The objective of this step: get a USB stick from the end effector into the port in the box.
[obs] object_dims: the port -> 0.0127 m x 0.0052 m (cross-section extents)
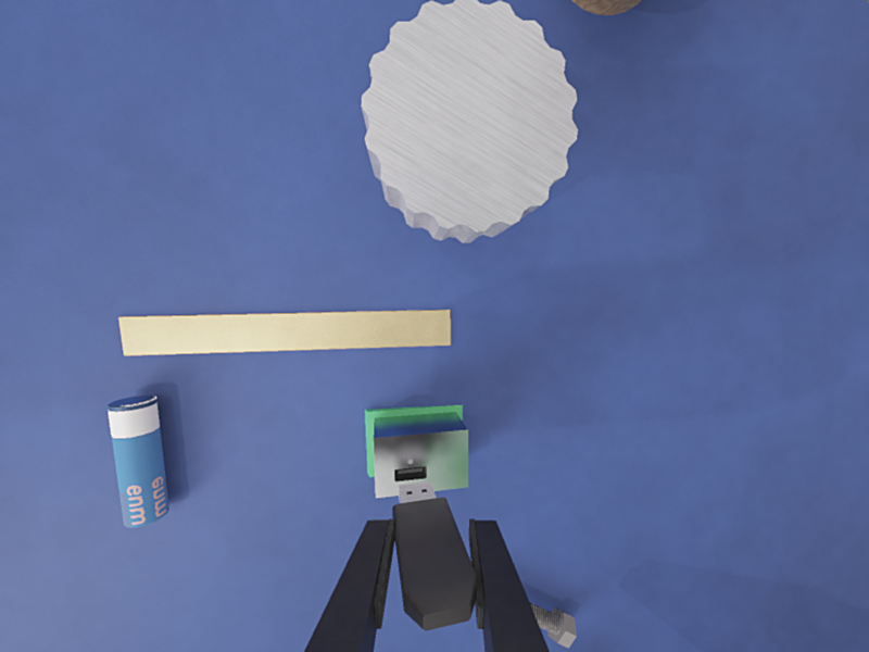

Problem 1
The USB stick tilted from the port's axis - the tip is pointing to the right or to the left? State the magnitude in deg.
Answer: 2.3° left

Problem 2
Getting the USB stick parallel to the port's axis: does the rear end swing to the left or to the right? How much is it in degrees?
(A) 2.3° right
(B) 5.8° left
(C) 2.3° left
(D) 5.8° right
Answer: C

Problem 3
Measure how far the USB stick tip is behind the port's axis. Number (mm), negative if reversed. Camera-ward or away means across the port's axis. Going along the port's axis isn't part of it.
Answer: 1.0

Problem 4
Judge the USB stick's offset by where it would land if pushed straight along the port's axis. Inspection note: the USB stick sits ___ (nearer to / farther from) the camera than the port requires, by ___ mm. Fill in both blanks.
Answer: Farther from, 1.0 mm

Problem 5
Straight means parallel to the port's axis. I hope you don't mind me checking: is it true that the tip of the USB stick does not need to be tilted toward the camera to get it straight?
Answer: Yes

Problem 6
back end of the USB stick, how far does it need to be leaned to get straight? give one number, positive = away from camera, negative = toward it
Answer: -2.1°

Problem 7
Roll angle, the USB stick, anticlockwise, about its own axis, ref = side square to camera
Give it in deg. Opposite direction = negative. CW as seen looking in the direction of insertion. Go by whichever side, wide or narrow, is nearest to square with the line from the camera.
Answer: -11.6

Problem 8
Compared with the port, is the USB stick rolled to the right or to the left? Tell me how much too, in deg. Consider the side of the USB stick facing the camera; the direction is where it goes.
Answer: 0.0°

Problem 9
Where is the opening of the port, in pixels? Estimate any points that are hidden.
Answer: (410, 474)

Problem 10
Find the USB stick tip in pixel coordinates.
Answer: (414, 488)

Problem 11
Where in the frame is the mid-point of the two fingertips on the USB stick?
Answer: (432, 527)

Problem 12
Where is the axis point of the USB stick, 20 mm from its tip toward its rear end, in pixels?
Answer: (424, 525)

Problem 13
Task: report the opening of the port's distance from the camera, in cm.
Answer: 14.3 cm

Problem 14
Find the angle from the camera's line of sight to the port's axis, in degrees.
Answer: 29.8

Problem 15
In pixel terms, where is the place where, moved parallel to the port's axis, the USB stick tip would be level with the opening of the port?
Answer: (412, 476)

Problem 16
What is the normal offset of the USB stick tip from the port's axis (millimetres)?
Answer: 1.1
